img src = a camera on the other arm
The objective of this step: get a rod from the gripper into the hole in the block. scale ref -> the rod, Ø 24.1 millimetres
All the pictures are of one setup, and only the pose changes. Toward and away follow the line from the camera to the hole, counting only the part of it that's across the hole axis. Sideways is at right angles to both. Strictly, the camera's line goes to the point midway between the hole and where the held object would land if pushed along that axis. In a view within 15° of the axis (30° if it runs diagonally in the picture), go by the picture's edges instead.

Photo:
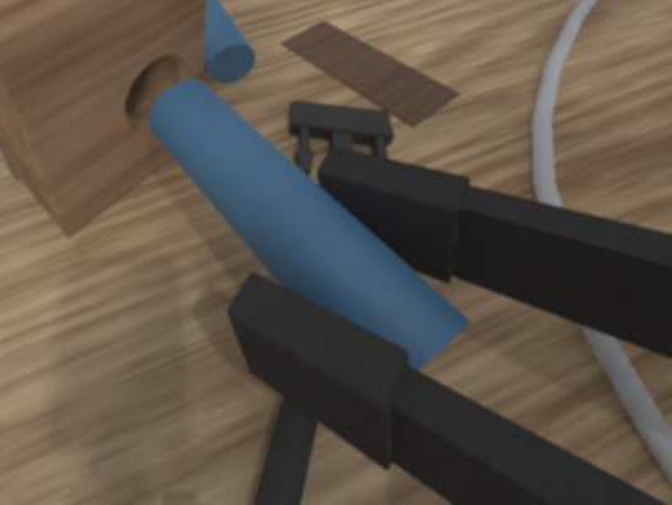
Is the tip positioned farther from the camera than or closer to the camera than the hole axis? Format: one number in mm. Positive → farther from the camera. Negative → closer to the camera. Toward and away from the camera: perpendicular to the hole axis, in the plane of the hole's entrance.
-0.1
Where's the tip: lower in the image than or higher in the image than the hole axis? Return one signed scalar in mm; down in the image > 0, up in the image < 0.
0.3
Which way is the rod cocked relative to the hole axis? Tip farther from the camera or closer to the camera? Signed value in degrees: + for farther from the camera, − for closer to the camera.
6.6
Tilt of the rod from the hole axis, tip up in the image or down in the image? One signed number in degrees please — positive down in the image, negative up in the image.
-8.4
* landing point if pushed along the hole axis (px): (156, 93)
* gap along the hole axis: 10.9 mm

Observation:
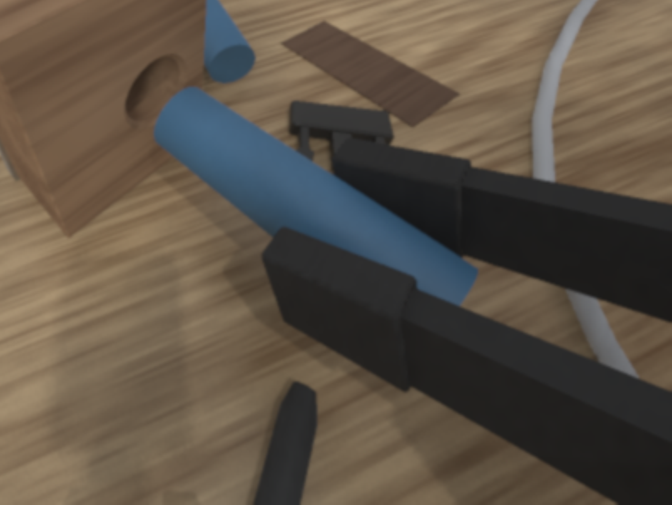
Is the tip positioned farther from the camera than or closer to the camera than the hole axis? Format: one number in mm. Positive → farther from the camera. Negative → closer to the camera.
6.0
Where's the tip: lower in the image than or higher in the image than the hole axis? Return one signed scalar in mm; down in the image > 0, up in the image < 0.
2.4
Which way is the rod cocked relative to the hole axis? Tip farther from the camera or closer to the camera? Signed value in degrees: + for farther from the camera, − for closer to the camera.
0.0
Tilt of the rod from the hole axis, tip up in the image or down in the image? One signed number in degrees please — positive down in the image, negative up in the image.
0.0
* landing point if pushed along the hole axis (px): (160, 103)
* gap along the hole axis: 9.4 mm

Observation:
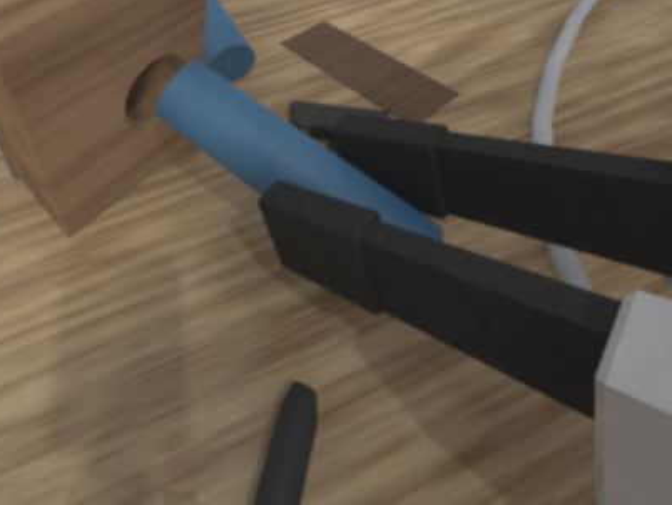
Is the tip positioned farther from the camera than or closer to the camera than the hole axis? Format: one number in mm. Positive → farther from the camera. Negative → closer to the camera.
3.6
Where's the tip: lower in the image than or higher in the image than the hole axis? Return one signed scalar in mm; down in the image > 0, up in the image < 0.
-5.2
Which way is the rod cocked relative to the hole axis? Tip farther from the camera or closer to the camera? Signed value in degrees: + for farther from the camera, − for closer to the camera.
-16.9
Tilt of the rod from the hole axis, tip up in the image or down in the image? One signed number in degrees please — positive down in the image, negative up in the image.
-1.4
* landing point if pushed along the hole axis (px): (170, 83)
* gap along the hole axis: 3.7 mm

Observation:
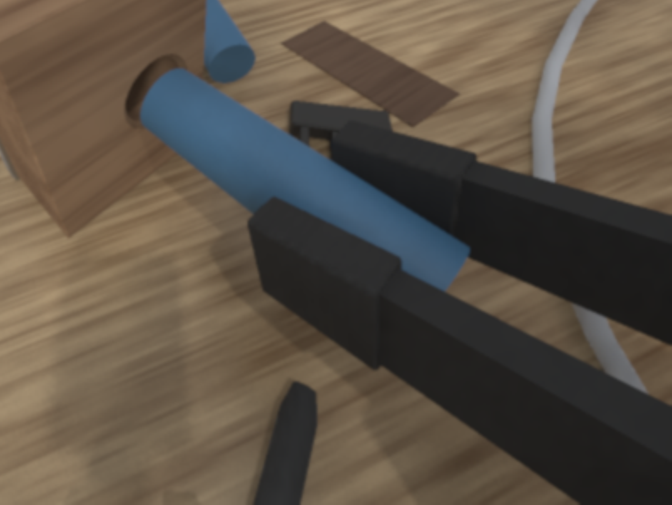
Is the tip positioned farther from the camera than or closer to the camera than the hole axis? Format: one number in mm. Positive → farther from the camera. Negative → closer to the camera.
-0.7
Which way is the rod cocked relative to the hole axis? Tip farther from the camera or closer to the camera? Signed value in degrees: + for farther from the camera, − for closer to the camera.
0.0
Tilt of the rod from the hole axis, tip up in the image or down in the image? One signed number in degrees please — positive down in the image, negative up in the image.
0.0
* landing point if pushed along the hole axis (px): (156, 92)
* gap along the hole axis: 5.4 mm

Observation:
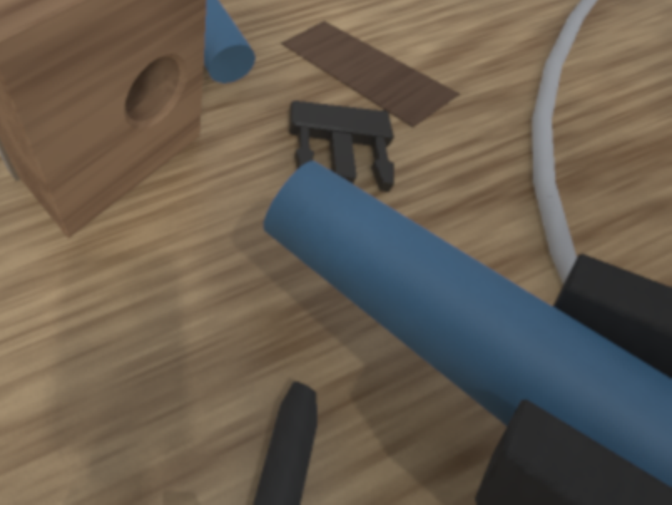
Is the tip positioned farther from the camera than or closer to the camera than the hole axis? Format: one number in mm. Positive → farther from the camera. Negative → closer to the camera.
2.9
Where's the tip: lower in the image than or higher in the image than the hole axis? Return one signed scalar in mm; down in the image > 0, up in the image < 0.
2.1
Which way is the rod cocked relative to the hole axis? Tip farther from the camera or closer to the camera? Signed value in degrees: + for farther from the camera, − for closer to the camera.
4.4
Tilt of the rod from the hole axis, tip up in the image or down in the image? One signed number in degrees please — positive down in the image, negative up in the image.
0.9
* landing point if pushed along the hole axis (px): (157, 100)
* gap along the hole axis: 54.8 mm

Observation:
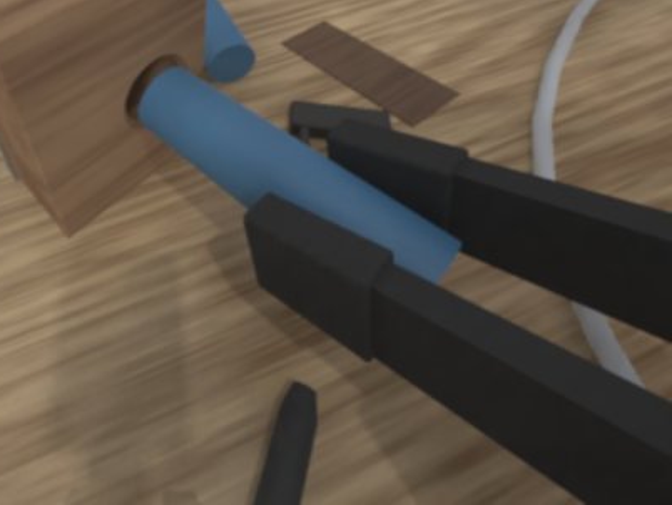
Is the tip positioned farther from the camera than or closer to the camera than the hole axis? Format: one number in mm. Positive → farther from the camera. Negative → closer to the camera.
0.0
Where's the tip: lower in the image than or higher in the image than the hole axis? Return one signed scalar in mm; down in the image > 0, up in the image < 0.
0.0
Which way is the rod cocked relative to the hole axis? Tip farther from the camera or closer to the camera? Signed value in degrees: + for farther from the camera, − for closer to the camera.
0.0
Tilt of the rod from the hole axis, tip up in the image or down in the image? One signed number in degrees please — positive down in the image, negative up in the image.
0.0
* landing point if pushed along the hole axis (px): (157, 92)
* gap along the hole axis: 3.8 mm

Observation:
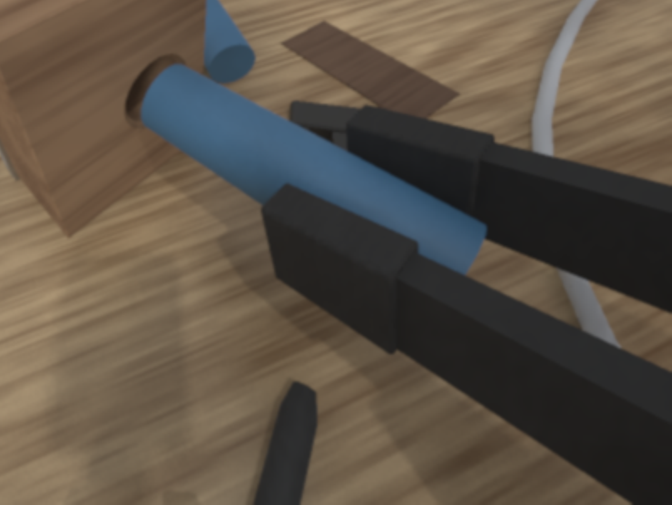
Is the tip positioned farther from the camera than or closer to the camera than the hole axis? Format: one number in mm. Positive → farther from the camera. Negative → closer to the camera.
-3.5
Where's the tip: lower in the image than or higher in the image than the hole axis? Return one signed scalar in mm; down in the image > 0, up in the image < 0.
-0.5
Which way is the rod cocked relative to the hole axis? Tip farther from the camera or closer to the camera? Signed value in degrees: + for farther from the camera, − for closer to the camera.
-3.0
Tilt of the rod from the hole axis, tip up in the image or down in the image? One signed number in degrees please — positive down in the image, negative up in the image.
3.7
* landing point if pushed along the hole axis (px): (153, 88)
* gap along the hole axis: 6.1 mm

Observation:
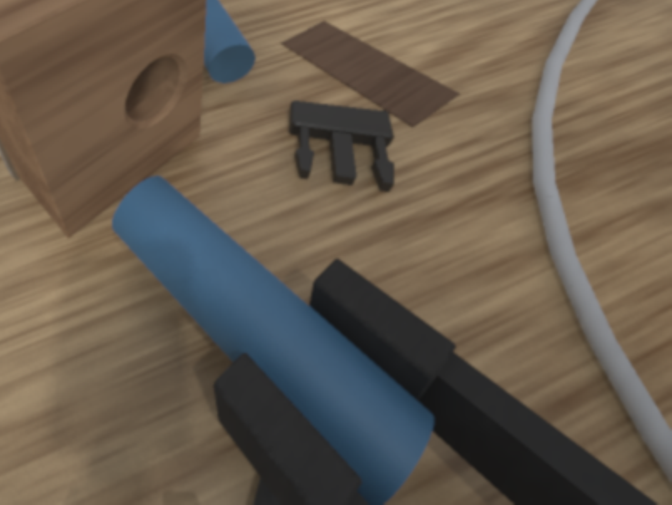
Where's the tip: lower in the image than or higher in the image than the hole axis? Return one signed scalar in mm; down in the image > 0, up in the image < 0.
33.3
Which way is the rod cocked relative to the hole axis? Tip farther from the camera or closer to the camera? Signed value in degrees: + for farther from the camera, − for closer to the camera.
0.0
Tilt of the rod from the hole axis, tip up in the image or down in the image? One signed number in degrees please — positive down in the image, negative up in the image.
0.0
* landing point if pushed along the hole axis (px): (107, 172)
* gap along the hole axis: 18.2 mm
